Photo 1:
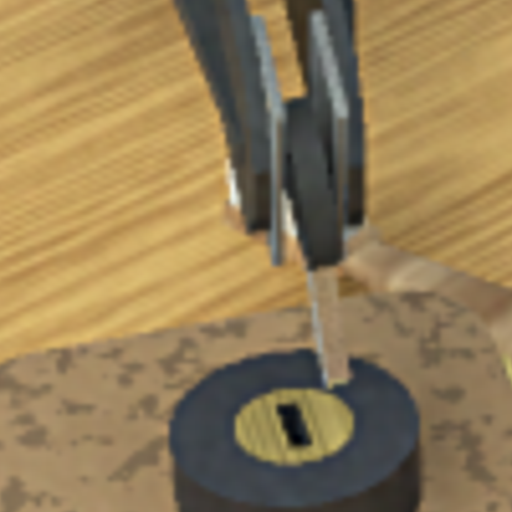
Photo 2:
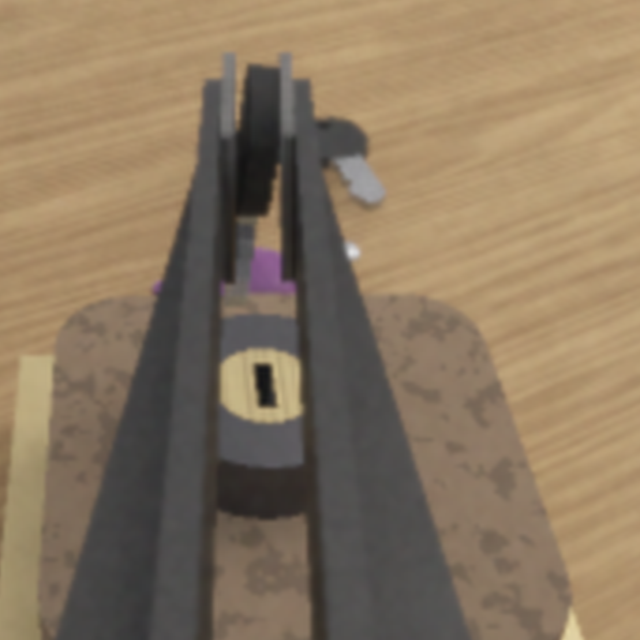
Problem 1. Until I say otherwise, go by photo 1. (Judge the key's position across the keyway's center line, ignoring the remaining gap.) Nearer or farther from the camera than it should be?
nearer
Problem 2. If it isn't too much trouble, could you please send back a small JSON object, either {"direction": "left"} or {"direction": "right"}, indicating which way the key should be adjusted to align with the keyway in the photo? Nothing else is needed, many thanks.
{"direction": "left"}
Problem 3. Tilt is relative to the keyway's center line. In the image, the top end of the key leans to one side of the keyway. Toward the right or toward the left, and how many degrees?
Toward the left, 3.4°
